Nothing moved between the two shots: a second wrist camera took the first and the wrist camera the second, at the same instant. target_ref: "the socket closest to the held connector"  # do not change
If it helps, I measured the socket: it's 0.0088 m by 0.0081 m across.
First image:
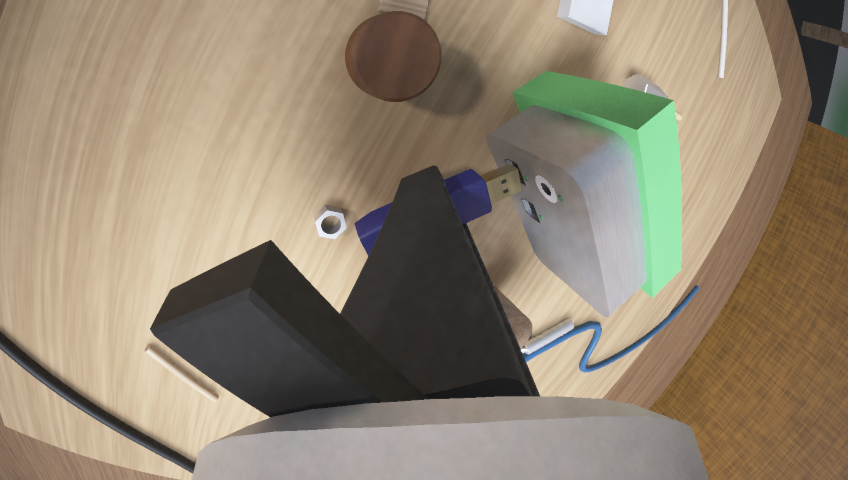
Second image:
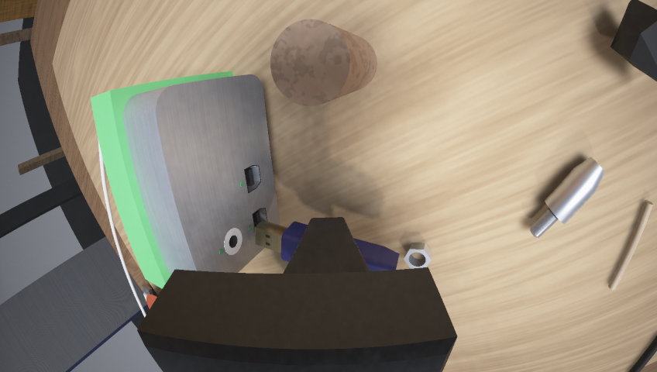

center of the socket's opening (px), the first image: (514, 170)
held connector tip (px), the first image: (514, 175)
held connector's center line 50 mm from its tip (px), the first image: (369, 238)
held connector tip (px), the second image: (259, 230)
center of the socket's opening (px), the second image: (260, 219)
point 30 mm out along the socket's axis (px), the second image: (329, 232)
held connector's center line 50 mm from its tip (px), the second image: (387, 269)
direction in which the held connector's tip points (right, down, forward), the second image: [-0.94, -0.24, 0.24]
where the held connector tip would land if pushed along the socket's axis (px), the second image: (254, 229)
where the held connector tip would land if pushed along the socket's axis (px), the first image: (520, 171)
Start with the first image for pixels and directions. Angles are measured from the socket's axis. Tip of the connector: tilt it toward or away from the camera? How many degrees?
Toward, 2°
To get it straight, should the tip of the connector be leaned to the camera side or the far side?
Lean it 2° to the camera side.
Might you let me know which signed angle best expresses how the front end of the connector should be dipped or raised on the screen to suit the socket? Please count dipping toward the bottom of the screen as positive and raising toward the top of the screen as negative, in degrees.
-12°
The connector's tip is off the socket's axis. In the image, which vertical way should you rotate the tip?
Up
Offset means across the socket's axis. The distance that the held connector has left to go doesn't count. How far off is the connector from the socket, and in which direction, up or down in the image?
1.2 mm down
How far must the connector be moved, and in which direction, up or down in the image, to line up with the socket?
1.2 mm up
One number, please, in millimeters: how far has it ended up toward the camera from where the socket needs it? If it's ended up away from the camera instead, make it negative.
+5.0 mm
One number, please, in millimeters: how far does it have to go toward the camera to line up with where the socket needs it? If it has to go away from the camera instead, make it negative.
-5.0 mm
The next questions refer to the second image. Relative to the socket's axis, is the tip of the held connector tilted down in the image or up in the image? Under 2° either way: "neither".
up
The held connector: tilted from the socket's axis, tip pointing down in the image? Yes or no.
no
